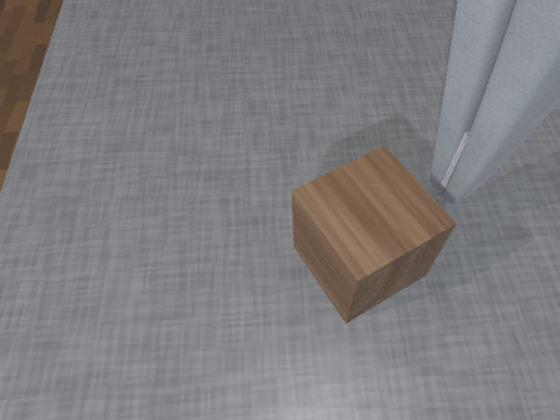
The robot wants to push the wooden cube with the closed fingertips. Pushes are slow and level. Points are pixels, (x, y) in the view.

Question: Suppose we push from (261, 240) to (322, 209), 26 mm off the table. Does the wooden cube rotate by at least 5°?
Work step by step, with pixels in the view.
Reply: In the view, it goes mostly right.
The center of mass is at (364, 236). Projected to the push's height, it's at (365, 232).
The push's line passes above the center of mass.
Pushing right, above the center of mass, turns it clockwise.
Answer: Yes.
